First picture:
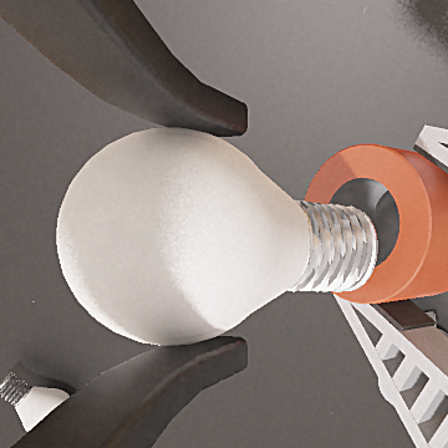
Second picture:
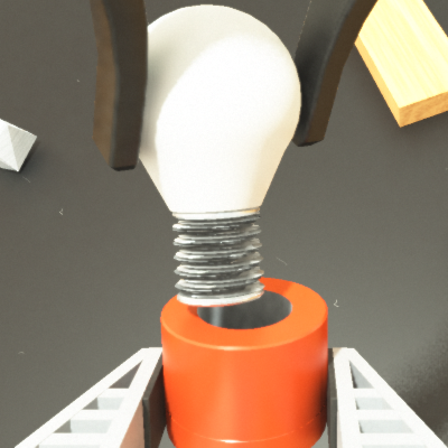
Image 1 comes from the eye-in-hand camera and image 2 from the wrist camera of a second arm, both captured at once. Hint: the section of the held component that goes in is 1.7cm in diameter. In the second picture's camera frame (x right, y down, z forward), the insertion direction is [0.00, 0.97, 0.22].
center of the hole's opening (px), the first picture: x=360, y=223
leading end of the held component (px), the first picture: x=350, y=249
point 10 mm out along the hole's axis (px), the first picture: x=329, y=223
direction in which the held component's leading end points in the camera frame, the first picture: [0.73, 0.07, 0.68]
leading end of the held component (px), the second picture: x=220, y=297
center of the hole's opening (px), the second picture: x=245, y=307
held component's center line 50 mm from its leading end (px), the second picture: x=206, y=31
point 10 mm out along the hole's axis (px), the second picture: x=243, y=259
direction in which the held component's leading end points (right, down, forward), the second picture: [0.05, 1.00, 0.03]
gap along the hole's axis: 4 mm
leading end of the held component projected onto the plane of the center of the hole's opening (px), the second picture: x=221, y=314
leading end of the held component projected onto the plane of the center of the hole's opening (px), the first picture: x=360, y=249
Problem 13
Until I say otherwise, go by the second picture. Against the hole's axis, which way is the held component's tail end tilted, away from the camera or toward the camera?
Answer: away
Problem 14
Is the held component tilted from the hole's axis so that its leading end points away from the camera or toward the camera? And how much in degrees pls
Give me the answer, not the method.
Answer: toward, 11 degrees
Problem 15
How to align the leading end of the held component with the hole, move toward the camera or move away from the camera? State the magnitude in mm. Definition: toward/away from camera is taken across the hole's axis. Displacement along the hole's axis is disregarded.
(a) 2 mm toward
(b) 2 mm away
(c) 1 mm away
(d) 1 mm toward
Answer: b
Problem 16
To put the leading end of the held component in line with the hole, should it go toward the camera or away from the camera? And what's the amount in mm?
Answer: away, 2 mm
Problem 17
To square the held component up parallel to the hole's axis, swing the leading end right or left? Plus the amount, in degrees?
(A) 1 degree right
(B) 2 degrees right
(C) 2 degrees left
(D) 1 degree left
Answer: C
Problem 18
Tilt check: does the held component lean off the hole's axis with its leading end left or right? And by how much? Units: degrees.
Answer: right, 2 degrees
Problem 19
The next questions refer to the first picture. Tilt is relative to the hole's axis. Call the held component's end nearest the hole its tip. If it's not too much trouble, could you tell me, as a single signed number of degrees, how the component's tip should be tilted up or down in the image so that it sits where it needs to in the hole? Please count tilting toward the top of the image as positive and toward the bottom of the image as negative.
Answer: +4°
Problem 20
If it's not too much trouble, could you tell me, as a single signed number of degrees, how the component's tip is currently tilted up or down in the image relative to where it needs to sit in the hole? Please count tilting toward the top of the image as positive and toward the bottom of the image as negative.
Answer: -4°
